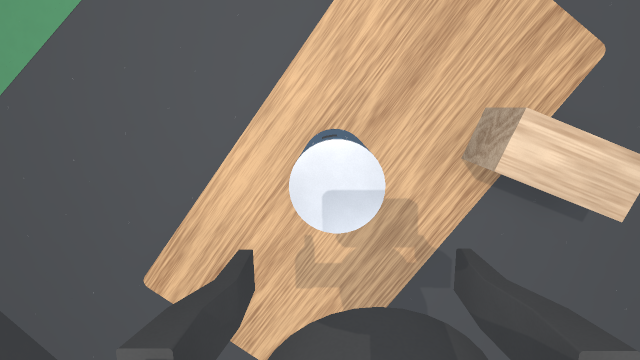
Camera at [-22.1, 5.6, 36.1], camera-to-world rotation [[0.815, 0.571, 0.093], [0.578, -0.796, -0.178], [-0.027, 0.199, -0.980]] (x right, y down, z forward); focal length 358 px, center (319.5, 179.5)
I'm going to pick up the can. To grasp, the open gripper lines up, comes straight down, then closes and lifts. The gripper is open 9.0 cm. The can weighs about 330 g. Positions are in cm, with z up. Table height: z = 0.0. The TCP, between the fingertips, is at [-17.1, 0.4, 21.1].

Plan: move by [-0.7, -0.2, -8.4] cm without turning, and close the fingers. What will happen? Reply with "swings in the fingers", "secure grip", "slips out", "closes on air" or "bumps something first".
closes on air

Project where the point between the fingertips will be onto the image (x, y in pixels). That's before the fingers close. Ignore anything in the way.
[335, 211]

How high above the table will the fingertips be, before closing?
12.7 cm

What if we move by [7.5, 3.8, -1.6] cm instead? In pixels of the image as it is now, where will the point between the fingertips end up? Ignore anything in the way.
[519, 281]

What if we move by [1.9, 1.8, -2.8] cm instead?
[400, 239]
